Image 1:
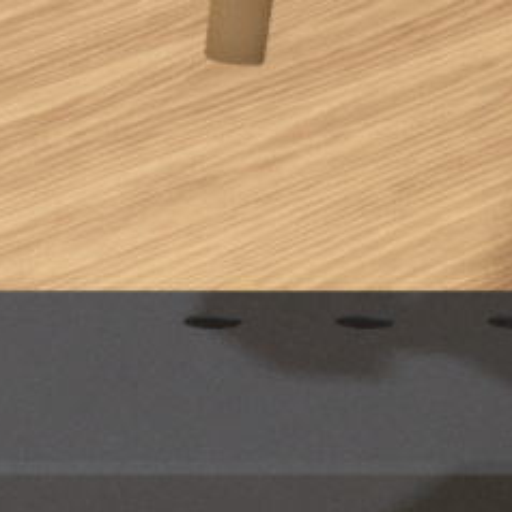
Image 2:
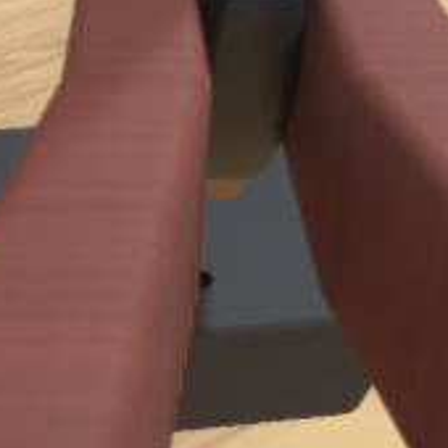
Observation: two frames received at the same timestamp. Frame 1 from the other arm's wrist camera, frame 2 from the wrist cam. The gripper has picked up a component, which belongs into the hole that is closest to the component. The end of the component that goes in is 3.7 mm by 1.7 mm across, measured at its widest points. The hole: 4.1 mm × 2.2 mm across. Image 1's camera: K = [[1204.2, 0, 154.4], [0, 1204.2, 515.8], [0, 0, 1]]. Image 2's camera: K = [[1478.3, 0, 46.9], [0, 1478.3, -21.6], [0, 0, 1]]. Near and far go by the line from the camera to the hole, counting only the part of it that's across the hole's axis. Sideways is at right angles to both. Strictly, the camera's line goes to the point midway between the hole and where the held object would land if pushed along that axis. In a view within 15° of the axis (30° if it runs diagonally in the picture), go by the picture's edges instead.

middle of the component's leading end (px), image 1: [233, 60]
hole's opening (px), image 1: [212, 321]
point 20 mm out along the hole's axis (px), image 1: [222, 13]
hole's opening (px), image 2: [191, 279]
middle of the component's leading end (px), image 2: [218, 190]
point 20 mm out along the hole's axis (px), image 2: [232, 161]
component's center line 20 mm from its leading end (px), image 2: [243, 38]
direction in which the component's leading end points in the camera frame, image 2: [0.00, 0.64, 0.77]
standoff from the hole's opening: 17.1 mm
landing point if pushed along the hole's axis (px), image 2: [183, 289]
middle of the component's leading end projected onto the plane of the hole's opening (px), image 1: [224, 315]

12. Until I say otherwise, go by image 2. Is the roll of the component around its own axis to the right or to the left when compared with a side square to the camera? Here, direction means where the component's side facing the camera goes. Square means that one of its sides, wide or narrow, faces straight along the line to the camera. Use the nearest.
right

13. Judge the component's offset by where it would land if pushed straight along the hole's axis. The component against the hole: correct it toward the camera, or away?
away

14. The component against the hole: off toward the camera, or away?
toward the camera

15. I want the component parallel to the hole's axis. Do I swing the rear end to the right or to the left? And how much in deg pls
right, 5°

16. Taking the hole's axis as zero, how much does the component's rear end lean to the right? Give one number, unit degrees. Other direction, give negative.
-5

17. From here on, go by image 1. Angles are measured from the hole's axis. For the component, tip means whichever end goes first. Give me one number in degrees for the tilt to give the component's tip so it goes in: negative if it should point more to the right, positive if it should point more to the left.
-5°
